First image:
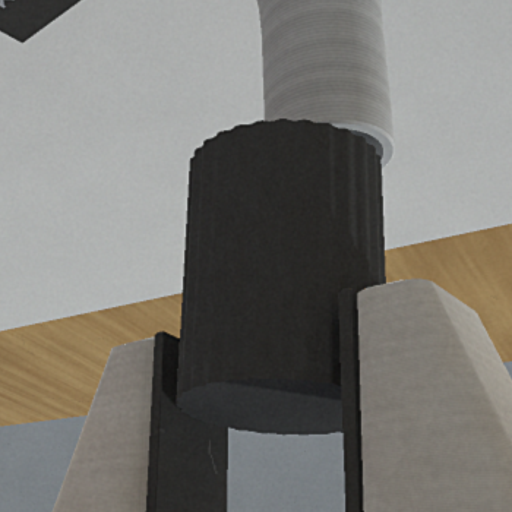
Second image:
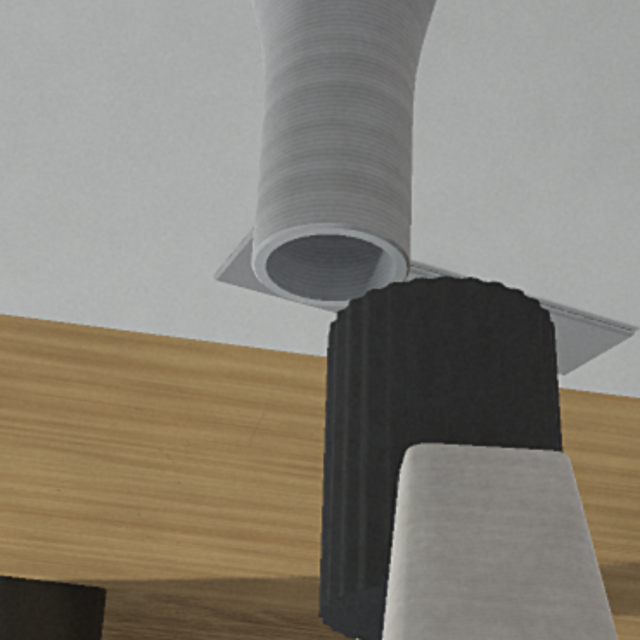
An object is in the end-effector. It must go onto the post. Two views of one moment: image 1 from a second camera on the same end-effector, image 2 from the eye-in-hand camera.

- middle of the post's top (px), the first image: (329, 156)
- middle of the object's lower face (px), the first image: (283, 168)
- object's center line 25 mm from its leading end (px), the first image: (281, 385)
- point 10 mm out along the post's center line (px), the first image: (334, 230)
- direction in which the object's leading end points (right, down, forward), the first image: [0.09, -0.91, 0.41]
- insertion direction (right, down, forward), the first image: [0.05, -0.90, 0.43]
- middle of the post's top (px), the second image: (330, 269)
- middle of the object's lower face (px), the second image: (439, 336)
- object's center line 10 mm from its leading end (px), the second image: (440, 432)
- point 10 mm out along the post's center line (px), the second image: (325, 362)
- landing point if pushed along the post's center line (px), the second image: (439, 276)
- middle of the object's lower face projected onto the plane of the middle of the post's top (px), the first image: (281, 119)

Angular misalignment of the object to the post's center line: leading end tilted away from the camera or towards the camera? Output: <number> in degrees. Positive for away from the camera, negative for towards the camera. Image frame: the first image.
-1

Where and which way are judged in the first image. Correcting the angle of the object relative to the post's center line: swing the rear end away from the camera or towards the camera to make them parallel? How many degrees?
towards, 1 degree

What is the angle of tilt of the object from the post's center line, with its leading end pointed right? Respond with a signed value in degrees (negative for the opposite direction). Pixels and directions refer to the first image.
3

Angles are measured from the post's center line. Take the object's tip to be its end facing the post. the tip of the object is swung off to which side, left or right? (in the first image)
right

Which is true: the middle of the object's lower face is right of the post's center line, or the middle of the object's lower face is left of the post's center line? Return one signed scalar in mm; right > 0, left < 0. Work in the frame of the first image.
-5.3

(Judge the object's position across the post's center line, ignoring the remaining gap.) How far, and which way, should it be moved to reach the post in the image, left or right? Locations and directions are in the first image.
5.3 mm right

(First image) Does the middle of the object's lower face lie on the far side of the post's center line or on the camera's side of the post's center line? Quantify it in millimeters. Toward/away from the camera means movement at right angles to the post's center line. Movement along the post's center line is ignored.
camera's side, 9.2 mm
